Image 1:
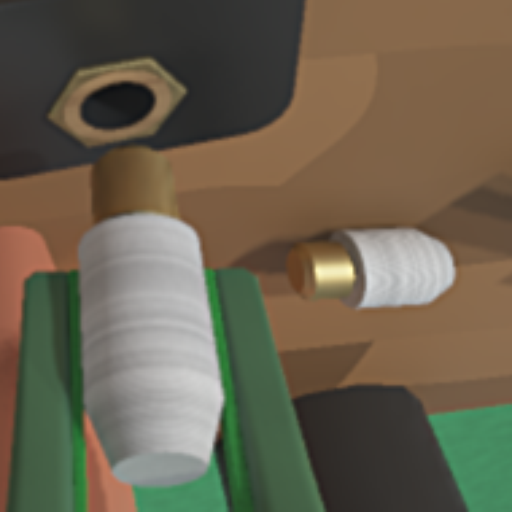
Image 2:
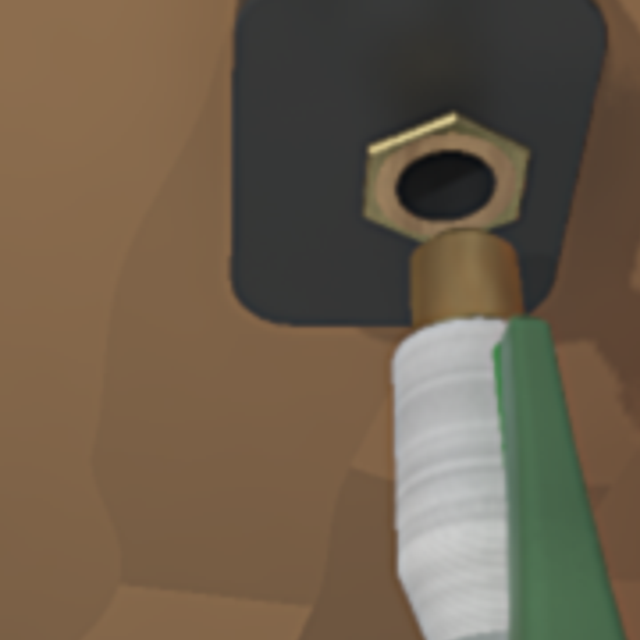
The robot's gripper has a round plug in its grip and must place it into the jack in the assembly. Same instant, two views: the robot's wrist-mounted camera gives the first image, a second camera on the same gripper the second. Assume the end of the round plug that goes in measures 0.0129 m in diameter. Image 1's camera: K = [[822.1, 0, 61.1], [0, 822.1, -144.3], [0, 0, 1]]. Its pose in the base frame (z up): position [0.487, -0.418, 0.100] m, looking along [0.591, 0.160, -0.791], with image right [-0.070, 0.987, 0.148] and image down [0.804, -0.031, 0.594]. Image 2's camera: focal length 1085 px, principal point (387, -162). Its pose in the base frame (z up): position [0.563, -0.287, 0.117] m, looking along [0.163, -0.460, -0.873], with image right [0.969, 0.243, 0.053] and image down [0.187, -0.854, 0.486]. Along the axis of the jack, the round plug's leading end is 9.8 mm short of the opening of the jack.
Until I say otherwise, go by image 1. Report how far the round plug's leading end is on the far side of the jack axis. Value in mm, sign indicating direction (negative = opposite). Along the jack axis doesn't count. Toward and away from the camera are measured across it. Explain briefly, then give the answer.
Image 1: tip at (130, 161), jack at (117, 106)
Image 2: tip at (462, 248), jack at (445, 186)
Let g be the gap along the axis, d the offset away from image 1's camera, and s the offset to the right in image 1
s ≈ -0.2 mm
In image 1 it looks 8.6 mm out along the axis: 0.82 g + 0.57 d = 8.6
In image 2 it looks 1.0 mm across the axis (right is positive): 0.99 d + 0.11 s = 1.0
Solving: g = 9.8 mm, d = 1.0 mm
Final answer: 1.0

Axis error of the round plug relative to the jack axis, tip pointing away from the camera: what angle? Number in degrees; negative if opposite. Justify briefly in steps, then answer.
If it were straight, the round plug would be seen about 59° from end-on
It's seen about 57° from end-on
Its rear end leans 59 - 57 = 2° nearer to the camera, so its tip points further from the camera
Final answer: 2

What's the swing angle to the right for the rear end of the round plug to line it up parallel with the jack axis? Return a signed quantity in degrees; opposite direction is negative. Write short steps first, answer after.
Tip at (130, 161)
30 mm back along its center line: (150, 367)
If it were straight, that would be at (179, 366)
The difference has a component of 28.7 px to the left
At about 7.69 px/mm, that's 28.7 / 7.69 = 3.7 mm
Its rear end leans asin(3.7 / 30) = 7° that way, so its tip points to the right
Final answer: 7
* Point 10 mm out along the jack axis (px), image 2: (454, 249)
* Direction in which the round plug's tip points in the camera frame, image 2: [-0.02, -0.59, 0.81]
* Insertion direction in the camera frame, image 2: [-0.05, -0.49, 0.87]
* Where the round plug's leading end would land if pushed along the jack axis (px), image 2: (453, 187)
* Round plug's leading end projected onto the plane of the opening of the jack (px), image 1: (117, 110)
